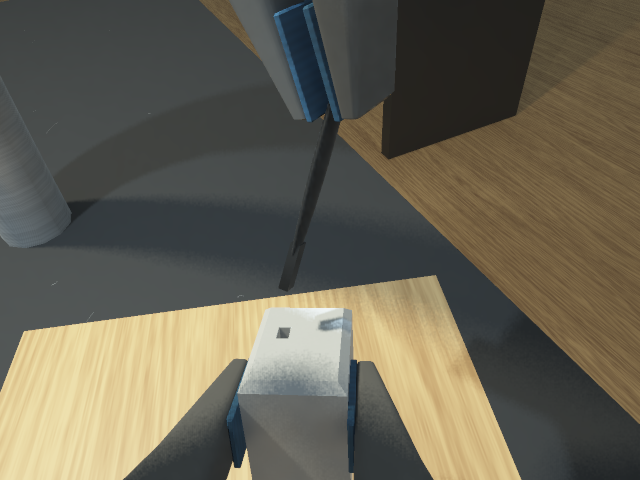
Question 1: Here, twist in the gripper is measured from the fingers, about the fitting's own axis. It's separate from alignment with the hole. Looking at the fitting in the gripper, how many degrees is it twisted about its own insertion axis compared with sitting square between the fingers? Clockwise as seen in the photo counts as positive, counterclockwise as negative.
-25°

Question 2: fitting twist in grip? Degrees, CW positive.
-25°

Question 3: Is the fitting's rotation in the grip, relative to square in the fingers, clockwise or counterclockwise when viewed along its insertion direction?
Counterclockwise

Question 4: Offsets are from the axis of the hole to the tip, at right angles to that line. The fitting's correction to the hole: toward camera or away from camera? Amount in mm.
Toward camera, 0.7 mm.

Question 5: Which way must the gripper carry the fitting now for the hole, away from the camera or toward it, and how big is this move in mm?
Toward the camera, 0.7 mm.

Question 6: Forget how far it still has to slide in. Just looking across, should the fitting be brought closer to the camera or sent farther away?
closer

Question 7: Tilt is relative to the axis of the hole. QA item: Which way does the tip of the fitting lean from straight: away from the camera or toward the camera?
The tip leans 5° toward the camera.

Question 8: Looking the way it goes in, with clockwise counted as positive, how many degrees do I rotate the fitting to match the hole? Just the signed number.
-15

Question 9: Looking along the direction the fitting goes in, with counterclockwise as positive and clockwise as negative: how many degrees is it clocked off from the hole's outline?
-15°

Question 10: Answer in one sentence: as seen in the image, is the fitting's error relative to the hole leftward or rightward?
Its error is rightward.

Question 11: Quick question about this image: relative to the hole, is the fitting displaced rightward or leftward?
It's displaced rightward.

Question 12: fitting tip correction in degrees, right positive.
19

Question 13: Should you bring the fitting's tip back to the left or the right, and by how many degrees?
The right, 19°
